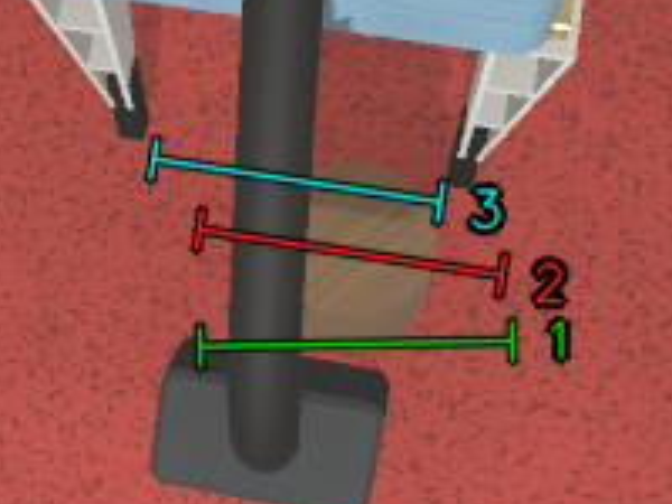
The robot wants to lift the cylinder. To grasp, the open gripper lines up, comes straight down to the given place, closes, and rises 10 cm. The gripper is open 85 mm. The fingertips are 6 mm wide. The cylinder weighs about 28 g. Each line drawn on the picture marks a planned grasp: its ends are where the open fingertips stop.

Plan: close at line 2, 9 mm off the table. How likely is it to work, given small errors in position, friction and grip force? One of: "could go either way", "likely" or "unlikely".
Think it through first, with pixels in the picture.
Open fingertips: [199, 229] and [502, 275]
Way in: clear.
The fingers overlap it by 23 mm from their tips.
Width at the pads: 42 mm
Once gripped, the pads press on it about 5° from head-on.
Weight: about 28 g
Center of mass: [352, 259], 4 mm horizontally from the middle of where it's gripped
The pads can hold that.
Answer: likely
